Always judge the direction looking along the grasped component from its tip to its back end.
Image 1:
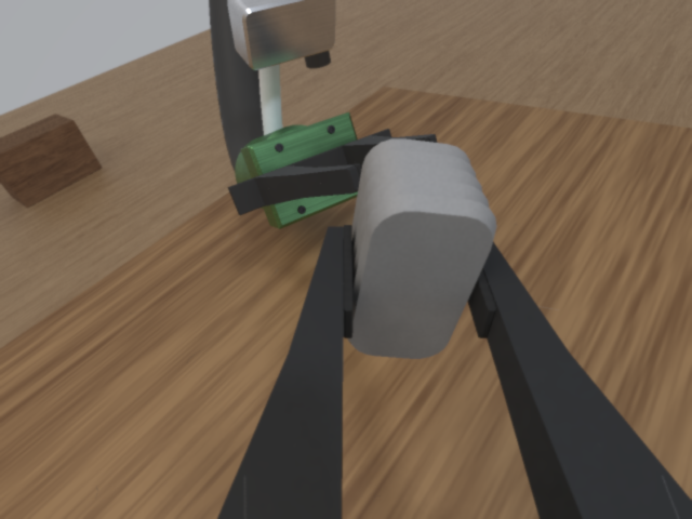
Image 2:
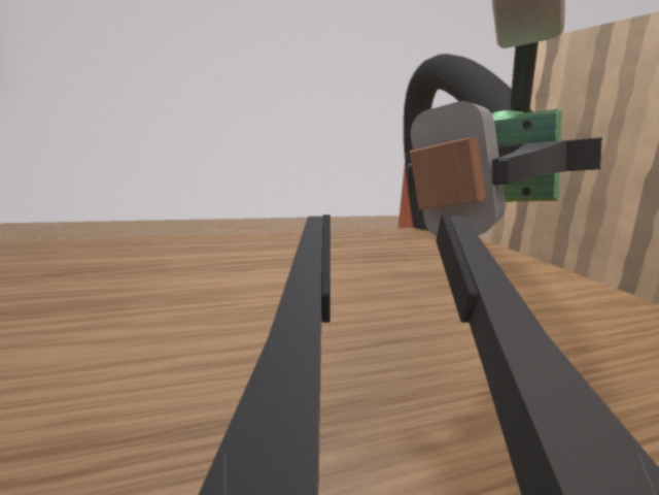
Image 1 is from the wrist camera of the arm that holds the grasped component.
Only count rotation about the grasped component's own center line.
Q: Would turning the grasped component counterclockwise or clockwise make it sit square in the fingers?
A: Clockwise
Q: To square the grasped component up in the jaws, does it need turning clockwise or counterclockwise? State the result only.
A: Clockwise
